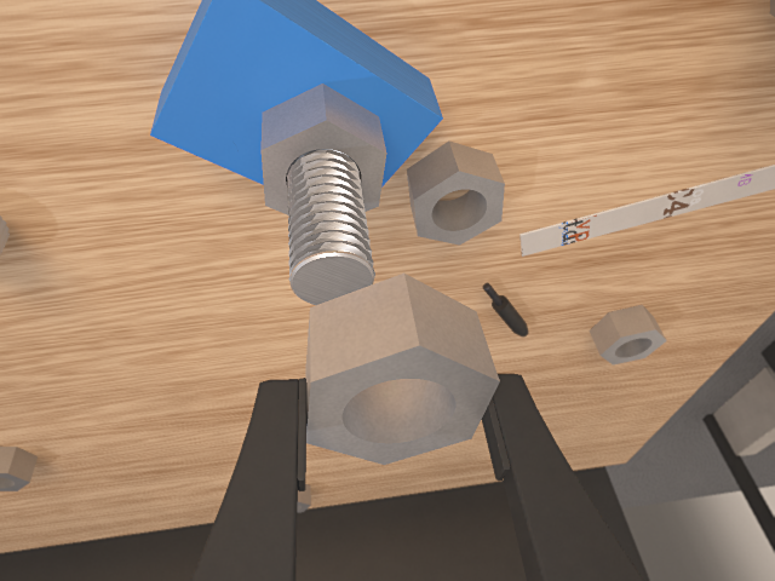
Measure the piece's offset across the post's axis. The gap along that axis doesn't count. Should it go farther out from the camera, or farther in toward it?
Farther out from the camera, 3.1 mm.

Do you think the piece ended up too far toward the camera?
Yes

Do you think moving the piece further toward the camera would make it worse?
Yes

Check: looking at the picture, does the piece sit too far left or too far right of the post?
Too far right

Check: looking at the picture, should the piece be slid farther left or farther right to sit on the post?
Farther left

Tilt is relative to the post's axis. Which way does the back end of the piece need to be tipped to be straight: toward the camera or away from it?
The back end needs to be tipped away from the camera.
